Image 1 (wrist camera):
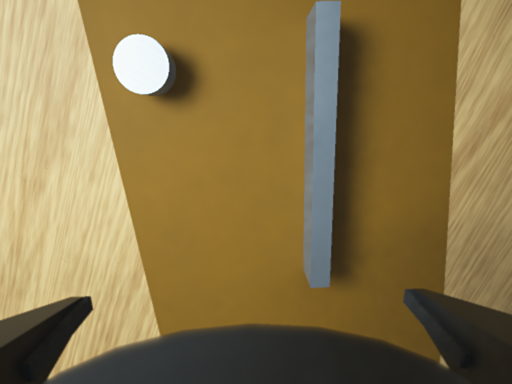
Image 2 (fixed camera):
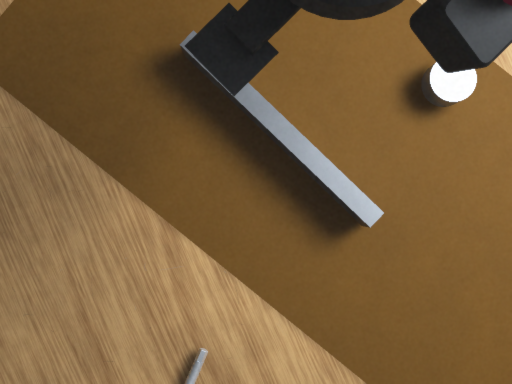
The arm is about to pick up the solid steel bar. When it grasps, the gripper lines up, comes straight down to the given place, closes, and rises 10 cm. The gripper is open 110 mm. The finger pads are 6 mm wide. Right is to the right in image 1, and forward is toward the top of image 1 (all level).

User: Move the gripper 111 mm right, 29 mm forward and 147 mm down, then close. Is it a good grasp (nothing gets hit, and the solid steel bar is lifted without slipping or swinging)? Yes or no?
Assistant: No

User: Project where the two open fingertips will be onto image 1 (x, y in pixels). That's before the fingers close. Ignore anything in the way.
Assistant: (314, 158) and (443, 157)

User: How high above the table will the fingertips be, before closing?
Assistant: 5 mm

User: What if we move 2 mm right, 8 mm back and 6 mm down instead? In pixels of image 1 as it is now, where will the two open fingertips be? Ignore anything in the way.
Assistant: (110, 309) and (398, 302)

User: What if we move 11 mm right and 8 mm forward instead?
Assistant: (122, 281) and (436, 274)

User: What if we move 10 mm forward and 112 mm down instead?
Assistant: (173, 192) and (323, 190)

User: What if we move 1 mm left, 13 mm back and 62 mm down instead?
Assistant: (151, 253) and (342, 249)

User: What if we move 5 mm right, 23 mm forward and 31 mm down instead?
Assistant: (135, 210) and (384, 206)

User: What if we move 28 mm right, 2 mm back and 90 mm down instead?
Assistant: (208, 218) and (372, 215)

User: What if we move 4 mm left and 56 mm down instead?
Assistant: (141, 237) and (342, 233)
